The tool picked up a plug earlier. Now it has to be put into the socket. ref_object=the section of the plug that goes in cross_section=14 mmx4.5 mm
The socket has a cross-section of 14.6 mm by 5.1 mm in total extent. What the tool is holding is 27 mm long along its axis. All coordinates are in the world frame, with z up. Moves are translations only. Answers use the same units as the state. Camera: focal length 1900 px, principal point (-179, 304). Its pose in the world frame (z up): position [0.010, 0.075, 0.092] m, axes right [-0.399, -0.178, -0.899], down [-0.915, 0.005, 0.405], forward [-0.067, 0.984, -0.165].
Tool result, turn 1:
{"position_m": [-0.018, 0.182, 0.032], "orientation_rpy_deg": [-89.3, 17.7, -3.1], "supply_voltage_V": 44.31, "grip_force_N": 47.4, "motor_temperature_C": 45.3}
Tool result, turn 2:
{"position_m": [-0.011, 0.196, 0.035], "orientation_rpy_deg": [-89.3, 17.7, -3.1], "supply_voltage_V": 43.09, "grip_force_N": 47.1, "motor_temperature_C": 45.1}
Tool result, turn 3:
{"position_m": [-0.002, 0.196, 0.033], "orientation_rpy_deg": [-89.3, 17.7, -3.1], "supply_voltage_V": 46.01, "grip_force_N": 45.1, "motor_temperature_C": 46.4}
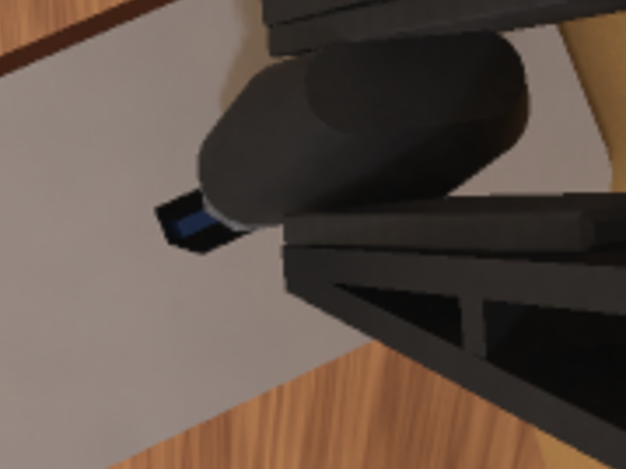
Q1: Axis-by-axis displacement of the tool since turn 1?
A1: [0.016, 0.014, 0.001]

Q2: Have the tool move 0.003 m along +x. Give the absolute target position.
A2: [0.001, 0.196, 0.033]

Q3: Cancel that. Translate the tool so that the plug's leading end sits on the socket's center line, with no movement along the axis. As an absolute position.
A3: [-0.002, 0.196, 0.033]
